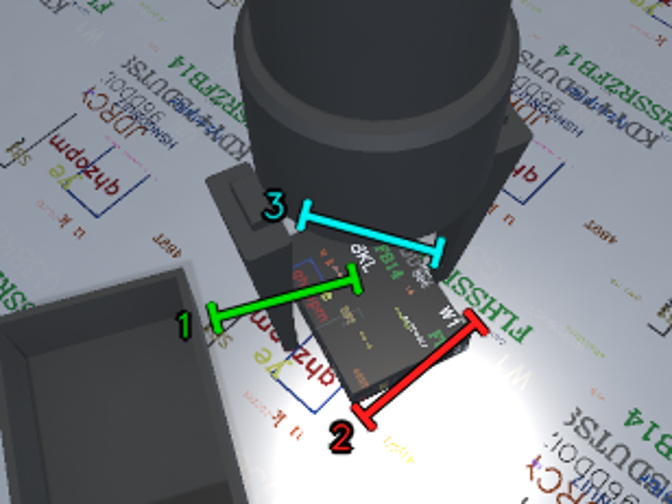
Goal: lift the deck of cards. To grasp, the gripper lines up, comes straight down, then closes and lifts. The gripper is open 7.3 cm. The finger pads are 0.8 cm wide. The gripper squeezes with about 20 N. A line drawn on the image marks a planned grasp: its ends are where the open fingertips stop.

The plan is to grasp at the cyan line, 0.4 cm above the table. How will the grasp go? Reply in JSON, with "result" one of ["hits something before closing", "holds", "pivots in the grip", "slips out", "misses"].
{"result": "slips out"}
